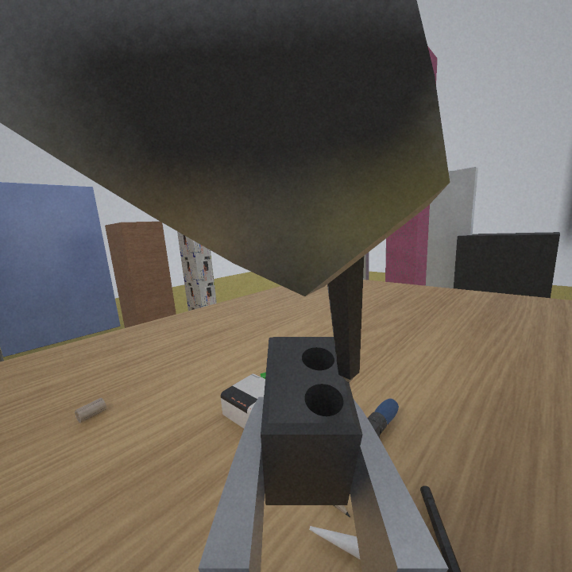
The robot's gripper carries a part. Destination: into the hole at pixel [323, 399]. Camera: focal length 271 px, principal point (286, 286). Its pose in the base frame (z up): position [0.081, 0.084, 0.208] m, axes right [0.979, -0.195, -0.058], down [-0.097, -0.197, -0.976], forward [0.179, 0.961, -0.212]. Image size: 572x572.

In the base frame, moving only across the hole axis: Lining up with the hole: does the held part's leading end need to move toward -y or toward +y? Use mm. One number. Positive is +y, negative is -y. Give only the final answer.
-2
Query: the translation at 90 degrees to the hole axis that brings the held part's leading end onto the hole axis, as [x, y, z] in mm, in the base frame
[-9.7, -2.2, -0.7]
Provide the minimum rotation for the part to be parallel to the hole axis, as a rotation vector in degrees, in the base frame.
[-19, 15, 4]
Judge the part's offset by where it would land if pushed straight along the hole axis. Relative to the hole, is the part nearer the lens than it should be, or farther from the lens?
Farther
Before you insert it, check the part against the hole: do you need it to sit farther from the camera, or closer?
Closer
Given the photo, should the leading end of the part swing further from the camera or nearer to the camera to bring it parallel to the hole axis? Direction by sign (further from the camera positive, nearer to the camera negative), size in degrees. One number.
-24
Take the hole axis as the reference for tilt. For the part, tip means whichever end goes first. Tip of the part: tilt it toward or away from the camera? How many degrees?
Toward, 24°
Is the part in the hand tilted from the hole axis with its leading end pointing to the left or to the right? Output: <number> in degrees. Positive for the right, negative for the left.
5
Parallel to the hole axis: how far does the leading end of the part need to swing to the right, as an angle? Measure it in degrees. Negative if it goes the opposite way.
-5
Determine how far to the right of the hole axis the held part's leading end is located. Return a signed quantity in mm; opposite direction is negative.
8
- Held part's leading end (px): (348, 381)
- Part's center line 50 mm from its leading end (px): (344, 299)
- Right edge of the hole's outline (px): (343, 403)
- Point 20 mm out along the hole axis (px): (328, 355)
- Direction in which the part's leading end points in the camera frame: [0.19, 0.62, 0.76]
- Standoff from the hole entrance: 4 mm
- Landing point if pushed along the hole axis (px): (347, 389)
